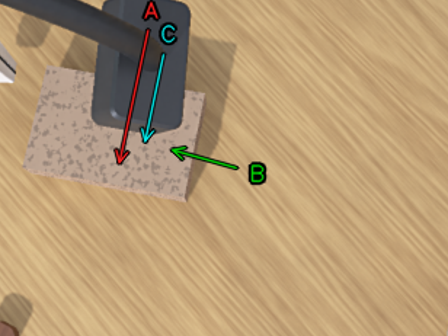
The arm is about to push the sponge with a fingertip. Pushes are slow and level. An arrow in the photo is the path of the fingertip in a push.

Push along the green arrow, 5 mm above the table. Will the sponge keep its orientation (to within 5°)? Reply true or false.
true
